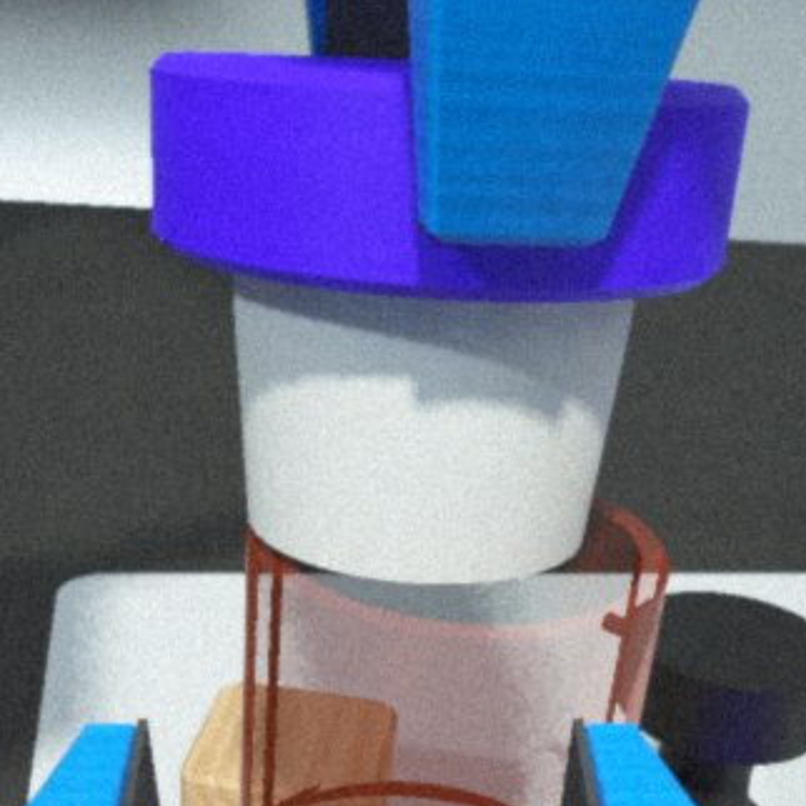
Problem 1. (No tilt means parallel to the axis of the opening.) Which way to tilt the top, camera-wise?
Toward the camera.

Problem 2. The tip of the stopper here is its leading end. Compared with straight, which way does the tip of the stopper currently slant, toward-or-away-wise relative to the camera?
Toward the camera

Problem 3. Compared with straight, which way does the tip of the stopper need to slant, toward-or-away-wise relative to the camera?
Away from the camera

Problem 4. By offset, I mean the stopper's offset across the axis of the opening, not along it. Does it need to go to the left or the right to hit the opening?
right

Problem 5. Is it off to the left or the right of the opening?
left
